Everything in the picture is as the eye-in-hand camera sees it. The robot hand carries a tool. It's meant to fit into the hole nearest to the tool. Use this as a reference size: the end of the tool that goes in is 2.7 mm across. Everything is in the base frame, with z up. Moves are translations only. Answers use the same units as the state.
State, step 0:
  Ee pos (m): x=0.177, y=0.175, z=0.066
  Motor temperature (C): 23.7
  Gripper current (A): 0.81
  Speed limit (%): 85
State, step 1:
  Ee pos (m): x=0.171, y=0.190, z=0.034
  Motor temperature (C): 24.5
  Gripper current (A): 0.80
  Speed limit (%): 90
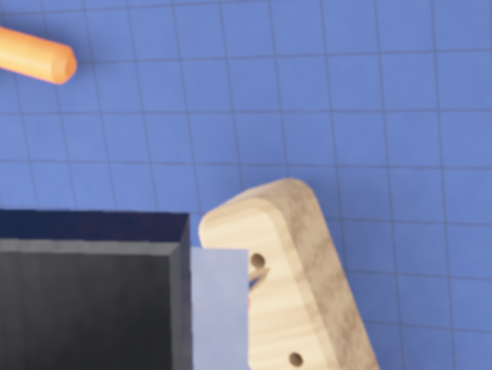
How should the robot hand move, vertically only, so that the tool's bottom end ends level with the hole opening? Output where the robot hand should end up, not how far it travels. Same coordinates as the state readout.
x=0.171, y=0.190, z=0.032
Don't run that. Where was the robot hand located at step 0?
x=0.177, y=0.175, z=0.066
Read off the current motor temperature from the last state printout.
24.5 C
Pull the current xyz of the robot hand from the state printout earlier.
x=0.171, y=0.190, z=0.034
